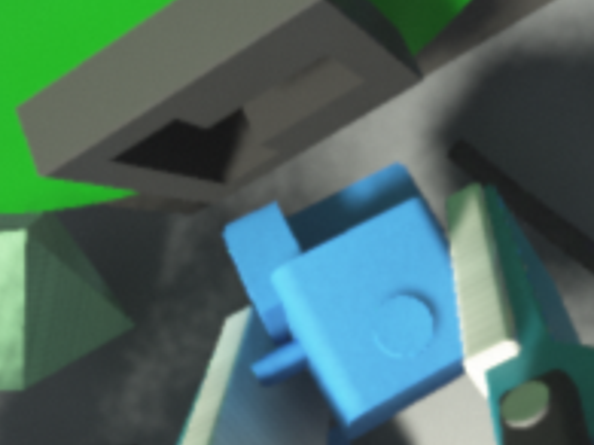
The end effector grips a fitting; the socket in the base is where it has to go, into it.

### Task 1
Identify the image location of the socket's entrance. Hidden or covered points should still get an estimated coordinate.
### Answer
(257, 123)
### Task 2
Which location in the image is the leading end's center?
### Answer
(317, 215)
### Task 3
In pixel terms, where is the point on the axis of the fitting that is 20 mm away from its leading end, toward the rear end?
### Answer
(379, 328)
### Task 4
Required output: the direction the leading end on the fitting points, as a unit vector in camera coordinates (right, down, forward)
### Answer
[-0.47, -0.80, 0.37]
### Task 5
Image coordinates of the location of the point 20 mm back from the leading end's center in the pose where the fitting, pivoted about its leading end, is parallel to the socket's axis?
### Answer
(371, 333)
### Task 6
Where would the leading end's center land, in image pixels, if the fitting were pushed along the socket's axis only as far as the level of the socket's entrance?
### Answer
(278, 129)
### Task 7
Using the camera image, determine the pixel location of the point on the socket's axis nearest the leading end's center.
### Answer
(298, 212)
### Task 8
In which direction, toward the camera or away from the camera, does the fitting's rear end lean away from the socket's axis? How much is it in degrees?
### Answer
4 degrees toward
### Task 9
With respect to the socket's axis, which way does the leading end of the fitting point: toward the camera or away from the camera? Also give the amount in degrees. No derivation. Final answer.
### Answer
4 degrees away
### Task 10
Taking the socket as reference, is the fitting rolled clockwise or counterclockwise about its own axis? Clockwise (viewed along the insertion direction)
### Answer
Clockwise
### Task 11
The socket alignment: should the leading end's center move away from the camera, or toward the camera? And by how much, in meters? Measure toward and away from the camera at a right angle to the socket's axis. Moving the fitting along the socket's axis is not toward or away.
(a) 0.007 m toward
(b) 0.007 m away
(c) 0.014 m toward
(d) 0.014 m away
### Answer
a
